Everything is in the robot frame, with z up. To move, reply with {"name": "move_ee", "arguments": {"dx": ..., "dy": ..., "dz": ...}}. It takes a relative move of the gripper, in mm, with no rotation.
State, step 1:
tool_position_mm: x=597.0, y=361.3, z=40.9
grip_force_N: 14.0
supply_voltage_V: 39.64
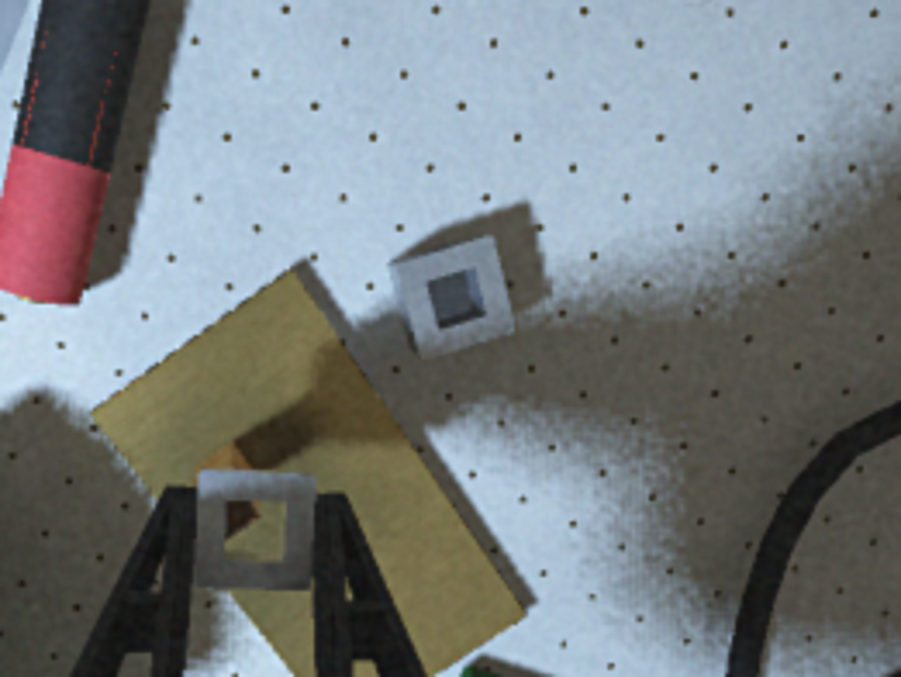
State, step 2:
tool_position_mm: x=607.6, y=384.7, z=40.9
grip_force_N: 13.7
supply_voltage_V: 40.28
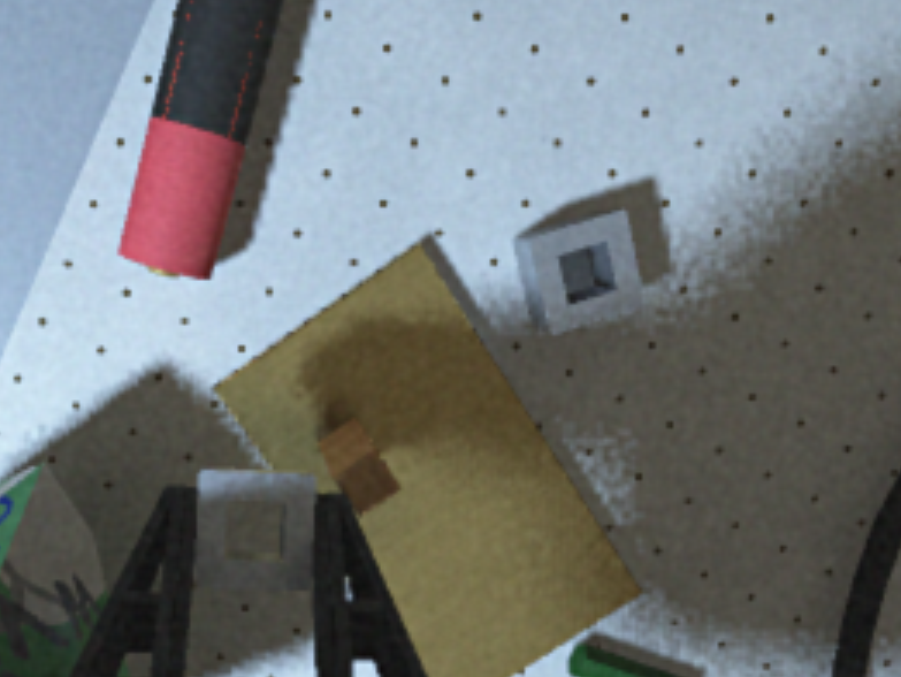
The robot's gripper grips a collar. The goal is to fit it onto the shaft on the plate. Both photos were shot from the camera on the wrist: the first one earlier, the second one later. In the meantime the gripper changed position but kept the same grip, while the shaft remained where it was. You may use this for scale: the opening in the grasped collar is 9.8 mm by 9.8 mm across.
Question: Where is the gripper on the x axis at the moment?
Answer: 607.6 mm

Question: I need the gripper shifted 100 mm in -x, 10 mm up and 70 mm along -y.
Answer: {"name": "move_ee", "arguments": {"dx": -100.0, "dy": -70.0, "dz": 10.0}}

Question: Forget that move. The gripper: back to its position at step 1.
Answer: {"name": "move_ee", "arguments": {"dx": -10.6, "dy": -23.4, "dz": 0.0}}
